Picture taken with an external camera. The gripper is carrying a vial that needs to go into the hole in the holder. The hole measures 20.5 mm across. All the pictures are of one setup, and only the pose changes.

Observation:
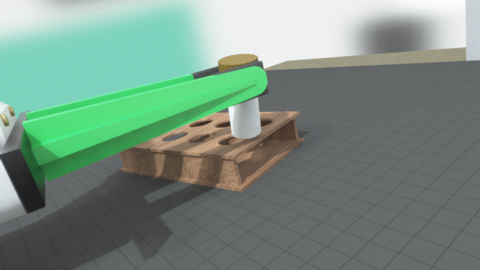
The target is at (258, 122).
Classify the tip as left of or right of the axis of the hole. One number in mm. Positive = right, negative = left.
-9.5

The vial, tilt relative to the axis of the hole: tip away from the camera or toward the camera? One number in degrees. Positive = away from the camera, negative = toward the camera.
9.1

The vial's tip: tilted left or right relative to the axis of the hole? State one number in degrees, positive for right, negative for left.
-5.5
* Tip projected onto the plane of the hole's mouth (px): (247, 137)
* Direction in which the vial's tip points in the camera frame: [0.12, 0.88, 0.45]

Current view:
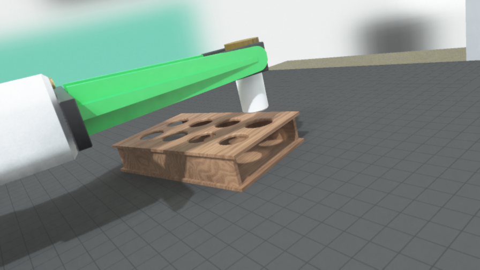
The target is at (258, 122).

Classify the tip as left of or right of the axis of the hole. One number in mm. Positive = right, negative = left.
0.0

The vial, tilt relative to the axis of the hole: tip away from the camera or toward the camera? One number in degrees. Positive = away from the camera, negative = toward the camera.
0.0

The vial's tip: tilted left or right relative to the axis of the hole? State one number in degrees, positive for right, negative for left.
0.0
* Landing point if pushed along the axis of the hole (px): (258, 122)
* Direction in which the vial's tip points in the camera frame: [0.22, 0.93, 0.30]

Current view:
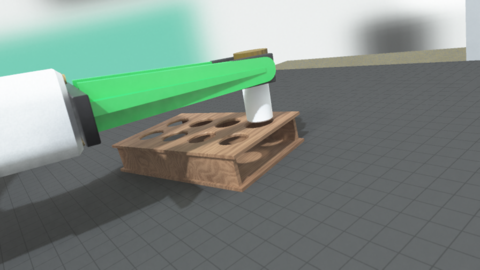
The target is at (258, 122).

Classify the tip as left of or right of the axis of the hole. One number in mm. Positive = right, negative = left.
1.6

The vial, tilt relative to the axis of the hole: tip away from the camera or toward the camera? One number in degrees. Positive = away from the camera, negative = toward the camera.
-0.8

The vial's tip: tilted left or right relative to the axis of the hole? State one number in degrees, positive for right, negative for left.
-3.5
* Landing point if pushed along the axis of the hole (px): (260, 122)
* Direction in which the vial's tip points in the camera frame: [0.16, 0.94, 0.29]

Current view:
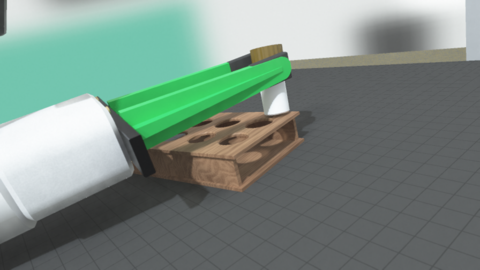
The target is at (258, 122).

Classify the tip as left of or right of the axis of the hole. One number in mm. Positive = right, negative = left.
14.7

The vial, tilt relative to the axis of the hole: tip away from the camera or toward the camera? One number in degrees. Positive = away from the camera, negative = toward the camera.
-9.2

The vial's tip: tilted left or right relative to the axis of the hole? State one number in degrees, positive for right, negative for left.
-1.5
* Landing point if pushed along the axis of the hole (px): (277, 115)
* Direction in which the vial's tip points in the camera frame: [0.19, 0.97, 0.15]

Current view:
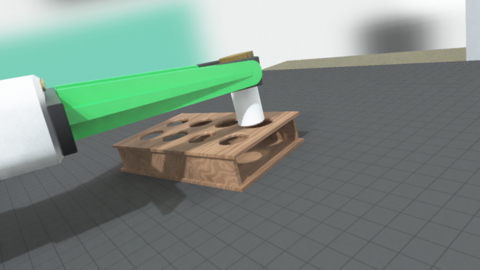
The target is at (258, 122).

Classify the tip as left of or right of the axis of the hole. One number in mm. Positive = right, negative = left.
-4.7

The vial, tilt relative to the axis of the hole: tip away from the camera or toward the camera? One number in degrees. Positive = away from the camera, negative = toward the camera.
-1.8

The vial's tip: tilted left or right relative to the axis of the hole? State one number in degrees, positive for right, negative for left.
0.9
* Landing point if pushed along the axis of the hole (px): (252, 125)
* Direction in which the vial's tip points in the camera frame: [0.23, 0.93, 0.27]

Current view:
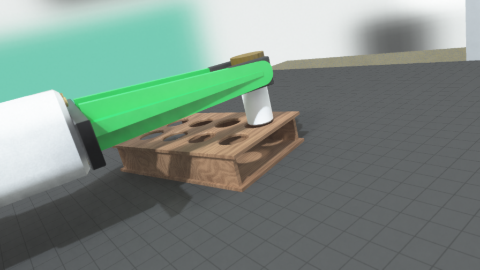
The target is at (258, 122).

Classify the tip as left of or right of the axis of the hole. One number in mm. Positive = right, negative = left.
1.7

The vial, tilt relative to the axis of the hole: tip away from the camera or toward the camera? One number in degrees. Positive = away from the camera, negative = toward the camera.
0.0

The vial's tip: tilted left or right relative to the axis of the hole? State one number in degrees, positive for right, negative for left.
0.0
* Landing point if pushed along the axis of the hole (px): (260, 121)
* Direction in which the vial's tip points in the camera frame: [0.22, 0.93, 0.30]

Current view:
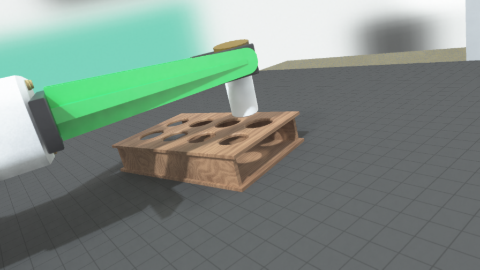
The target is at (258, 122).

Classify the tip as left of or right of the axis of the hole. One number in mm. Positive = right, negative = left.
-7.7

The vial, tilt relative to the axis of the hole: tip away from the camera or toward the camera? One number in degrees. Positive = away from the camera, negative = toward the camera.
6.4

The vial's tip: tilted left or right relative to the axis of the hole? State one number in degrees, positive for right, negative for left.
-0.6
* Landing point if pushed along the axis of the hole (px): (248, 126)
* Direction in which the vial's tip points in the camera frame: [0.20, 0.89, 0.41]

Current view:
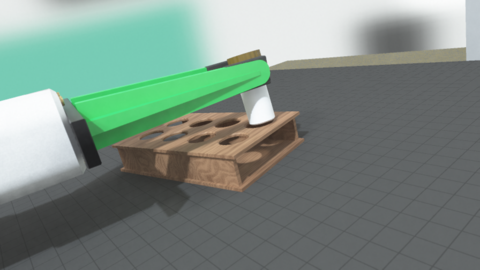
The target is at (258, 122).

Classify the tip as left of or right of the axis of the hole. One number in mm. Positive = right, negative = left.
3.1

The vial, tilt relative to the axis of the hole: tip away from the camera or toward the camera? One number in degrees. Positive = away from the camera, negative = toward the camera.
-6.9

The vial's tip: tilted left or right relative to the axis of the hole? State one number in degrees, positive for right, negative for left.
4.3
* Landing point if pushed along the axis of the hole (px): (262, 123)
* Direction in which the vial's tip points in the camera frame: [0.29, 0.94, 0.18]
